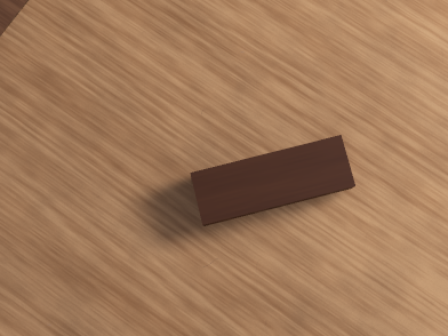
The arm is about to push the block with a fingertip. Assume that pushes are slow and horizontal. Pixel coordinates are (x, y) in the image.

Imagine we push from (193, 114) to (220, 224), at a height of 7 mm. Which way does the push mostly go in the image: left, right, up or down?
down

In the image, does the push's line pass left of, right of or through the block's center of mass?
Left of it

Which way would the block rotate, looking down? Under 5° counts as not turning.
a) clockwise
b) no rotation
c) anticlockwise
c
